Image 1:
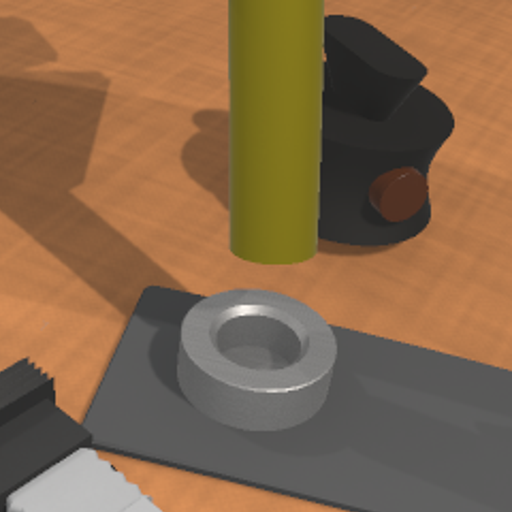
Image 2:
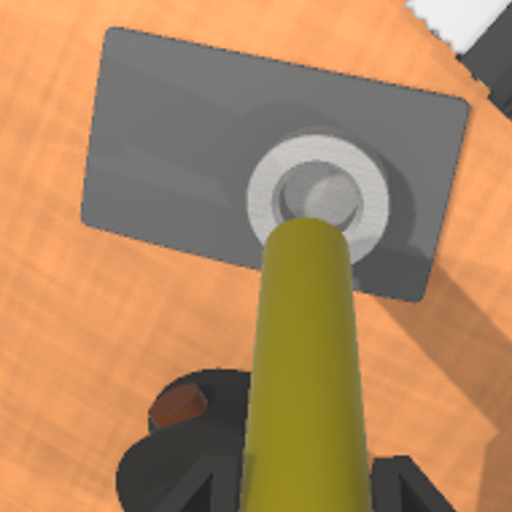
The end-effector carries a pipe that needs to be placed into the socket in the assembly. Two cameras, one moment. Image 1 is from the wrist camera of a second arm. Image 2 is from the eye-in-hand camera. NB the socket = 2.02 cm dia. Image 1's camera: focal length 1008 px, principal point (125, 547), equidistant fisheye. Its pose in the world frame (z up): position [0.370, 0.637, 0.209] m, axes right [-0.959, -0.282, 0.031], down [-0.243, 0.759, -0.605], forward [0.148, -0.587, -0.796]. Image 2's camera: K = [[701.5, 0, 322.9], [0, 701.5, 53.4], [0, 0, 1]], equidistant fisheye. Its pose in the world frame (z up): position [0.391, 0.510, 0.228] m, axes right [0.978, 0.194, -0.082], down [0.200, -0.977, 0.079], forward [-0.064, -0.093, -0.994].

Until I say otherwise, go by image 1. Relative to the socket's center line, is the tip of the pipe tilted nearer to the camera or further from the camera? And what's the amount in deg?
13° nearer
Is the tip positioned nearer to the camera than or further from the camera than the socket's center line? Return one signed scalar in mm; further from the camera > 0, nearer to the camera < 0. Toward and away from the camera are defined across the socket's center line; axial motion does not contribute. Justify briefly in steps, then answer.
Image 1: tip at (273, 248), socket at (259, 336)
Image 2: tip at (306, 253), socket at (317, 205)
Let g be the gap along the axis, d the offset away from image 1's camera, and s the offset to the right in image 1
s ≈ -0.1 mm
In image 1 it looks 20.1 mm out along the axis: 0.77 g + 0.64 d = 20.1
In image 2 it looks 11.2 mm out along the axis: 0.3 g + 0.94 d + 0.17 s = 11.2
Solving: g = 22.0 mm, d = 4.9 mm
Final answer: 4.9
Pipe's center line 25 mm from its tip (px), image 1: (275, 141)
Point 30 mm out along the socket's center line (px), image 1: (276, 231)
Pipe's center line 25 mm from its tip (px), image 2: (306, 324)
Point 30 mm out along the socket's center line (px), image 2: (304, 245)
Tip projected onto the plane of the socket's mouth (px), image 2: (315, 223)
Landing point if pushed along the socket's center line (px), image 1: (261, 323)
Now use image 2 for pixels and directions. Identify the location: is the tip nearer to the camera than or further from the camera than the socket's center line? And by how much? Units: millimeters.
4.8 mm further
